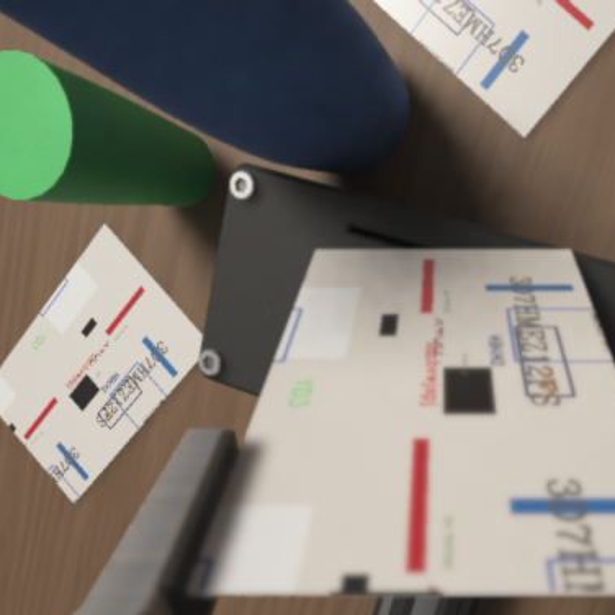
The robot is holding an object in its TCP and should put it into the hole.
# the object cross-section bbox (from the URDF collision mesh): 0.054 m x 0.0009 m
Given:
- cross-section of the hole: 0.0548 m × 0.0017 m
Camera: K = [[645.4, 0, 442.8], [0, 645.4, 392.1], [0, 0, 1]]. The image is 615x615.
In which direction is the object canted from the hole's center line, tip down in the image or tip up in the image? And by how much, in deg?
27° up
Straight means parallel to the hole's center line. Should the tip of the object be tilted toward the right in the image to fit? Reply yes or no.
yes
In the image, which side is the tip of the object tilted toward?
Left
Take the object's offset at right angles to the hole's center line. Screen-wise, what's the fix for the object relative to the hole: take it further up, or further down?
Take it further down on the screen.
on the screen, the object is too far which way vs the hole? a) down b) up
b
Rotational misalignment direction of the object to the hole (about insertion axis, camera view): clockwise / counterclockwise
counterclockwise
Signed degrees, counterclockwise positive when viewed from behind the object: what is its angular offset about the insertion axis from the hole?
+12
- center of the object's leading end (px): (443, 251)
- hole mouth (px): (457, 259)
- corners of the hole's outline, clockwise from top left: (352, 225), (572, 288), (569, 295), (350, 233)
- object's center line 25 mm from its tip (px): (443, 309)
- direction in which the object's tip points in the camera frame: [0.00, -0.60, 0.80]
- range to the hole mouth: 15.0 cm
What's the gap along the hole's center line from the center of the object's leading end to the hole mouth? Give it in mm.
Can't tell exactly from nearly end-on: about 6 to 22 mm. A side view would help.
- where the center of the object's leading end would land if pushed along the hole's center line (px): (454, 253)
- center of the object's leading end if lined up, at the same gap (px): (445, 258)
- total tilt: 31°
